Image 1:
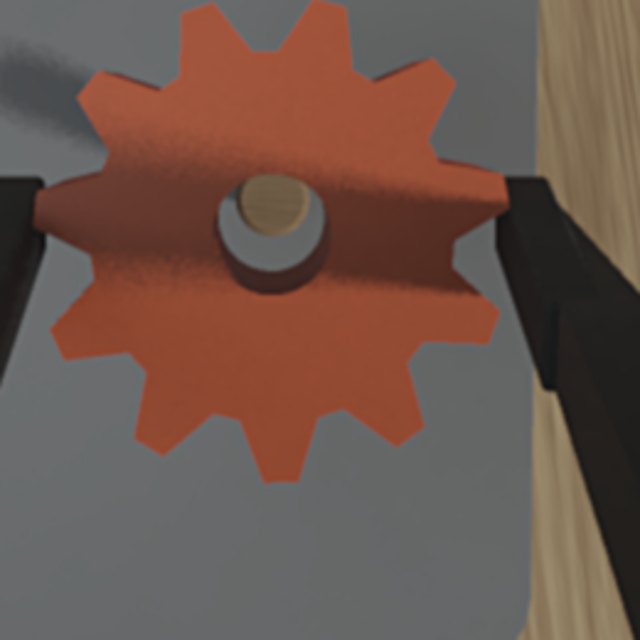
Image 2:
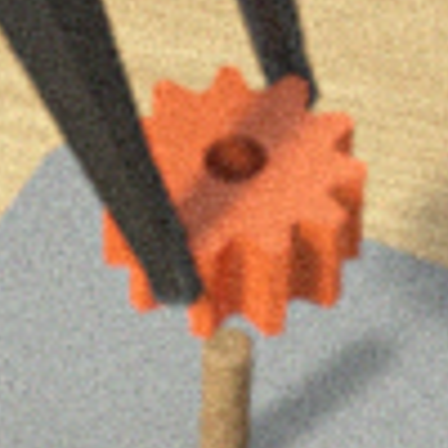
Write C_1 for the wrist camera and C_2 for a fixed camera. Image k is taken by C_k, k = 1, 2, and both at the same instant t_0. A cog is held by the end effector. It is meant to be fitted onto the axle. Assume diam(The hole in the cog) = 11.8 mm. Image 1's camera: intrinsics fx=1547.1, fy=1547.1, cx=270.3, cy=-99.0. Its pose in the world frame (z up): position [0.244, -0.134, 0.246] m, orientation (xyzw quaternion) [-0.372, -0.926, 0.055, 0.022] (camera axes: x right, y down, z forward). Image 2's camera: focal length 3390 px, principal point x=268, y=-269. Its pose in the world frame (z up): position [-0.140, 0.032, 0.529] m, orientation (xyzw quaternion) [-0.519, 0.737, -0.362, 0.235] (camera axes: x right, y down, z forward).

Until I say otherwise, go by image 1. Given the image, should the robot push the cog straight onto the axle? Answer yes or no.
Yes. It's lined up and straight, so push it straight on.
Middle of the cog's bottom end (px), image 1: x=271, y=217
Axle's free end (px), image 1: x=272, y=199
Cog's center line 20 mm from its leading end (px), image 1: x=272, y=233
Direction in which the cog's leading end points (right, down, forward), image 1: [0.00, 0.12, 0.99]
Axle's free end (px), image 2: x=228, y=343
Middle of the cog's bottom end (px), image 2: x=231, y=241
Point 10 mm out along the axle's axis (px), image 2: x=229, y=307
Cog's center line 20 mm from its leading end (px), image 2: x=234, y=164
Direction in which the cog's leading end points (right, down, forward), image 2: [-0.03, 0.78, 0.63]
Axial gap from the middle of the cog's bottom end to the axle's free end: 27.8 mm
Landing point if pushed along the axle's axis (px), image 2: x=228, y=342
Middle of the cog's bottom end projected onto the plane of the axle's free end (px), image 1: x=271, y=199
